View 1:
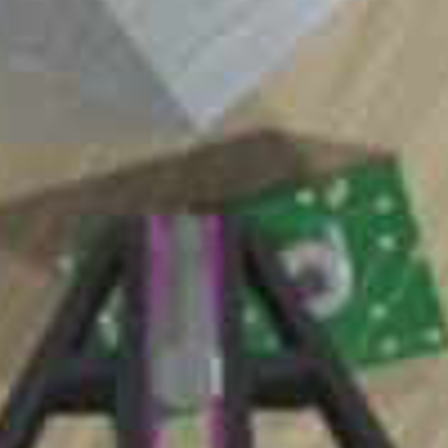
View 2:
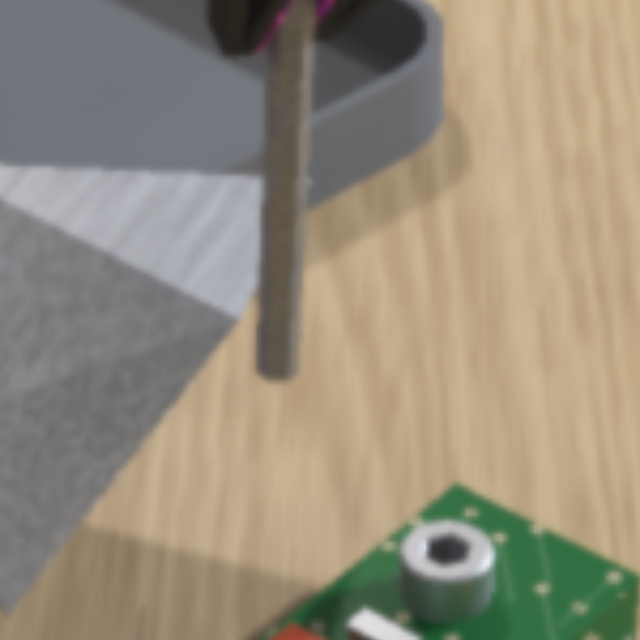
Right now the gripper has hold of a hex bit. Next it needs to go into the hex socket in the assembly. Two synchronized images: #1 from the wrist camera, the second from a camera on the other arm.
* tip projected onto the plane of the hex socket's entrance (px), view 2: [285, 536]
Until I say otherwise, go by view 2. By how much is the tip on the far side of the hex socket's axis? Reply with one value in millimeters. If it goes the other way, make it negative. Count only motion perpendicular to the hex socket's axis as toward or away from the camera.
2.7
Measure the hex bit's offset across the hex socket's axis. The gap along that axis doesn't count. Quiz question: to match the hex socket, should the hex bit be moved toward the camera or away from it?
Toward it
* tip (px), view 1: [182, 230]
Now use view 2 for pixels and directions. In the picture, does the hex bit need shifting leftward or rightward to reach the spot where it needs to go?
It needs shifting rightward.
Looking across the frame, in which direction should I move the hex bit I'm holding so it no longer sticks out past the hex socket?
To the right.
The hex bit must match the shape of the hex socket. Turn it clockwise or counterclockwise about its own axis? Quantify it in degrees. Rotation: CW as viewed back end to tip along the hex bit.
Can't tell exactly from this view: somewhere between 10° clockwise and 22° counterclockwise. I'd look again from closer, or from another side.
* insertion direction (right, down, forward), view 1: [0.13, -0.03, 0.99]
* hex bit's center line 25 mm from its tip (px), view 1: [182, 258]
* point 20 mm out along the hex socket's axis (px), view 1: [299, 328]
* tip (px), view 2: [276, 374]
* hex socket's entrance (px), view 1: [309, 282]
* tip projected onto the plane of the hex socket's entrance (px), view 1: [209, 193]
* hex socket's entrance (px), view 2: [446, 549]
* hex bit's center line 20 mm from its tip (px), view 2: [284, 193]
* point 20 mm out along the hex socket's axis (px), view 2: [448, 404]
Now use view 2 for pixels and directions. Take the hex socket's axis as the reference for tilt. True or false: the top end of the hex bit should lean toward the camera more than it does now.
True
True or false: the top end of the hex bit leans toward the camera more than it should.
False
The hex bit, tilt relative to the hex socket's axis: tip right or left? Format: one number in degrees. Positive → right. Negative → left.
-4
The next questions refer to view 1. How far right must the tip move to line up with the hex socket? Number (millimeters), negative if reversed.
13.7
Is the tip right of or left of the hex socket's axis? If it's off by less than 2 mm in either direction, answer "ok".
left
